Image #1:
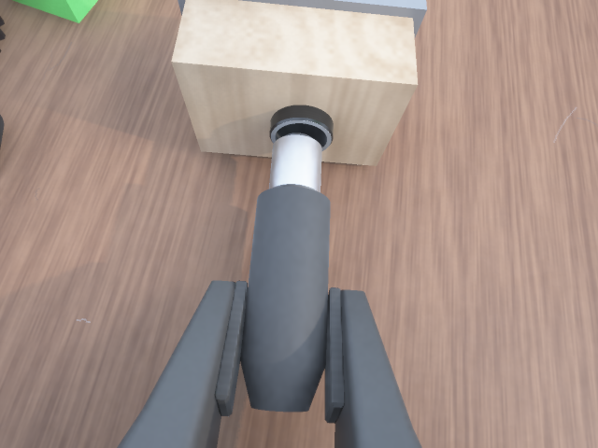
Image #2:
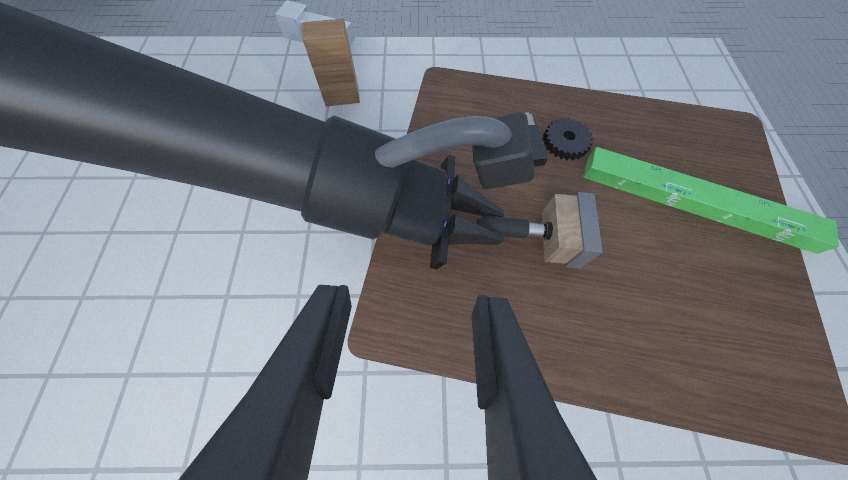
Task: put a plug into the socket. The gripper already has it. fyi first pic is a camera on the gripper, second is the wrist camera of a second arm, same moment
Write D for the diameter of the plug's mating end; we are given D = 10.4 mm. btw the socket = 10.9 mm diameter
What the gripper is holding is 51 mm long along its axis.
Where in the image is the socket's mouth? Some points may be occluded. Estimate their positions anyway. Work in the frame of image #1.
[301, 139]

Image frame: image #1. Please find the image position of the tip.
[297, 143]

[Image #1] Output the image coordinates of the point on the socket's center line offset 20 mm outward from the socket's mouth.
[295, 228]

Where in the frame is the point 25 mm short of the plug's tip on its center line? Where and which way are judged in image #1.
[290, 256]

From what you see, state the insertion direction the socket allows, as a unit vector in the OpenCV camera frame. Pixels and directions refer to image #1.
[0.05, -0.93, 0.36]

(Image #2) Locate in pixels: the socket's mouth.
[544, 230]

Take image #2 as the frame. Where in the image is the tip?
[544, 230]

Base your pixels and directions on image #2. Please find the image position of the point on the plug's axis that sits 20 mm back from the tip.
[517, 228]

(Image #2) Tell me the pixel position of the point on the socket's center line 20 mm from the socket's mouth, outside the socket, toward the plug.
[518, 228]

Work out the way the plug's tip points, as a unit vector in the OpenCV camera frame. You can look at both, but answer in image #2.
[1.00, 0.09, -0.03]

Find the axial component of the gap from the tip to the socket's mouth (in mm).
0.1

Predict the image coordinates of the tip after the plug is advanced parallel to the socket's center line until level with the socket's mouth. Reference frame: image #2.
[544, 230]

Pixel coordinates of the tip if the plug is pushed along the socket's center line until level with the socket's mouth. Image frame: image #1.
[297, 142]

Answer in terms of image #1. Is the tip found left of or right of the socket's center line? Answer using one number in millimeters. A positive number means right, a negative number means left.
-0.6

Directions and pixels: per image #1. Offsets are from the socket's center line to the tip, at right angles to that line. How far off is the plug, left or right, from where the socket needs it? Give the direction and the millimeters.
0.6 mm left

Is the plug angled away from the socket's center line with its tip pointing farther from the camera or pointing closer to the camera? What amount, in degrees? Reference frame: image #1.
0°

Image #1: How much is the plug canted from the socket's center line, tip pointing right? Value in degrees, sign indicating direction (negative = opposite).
0
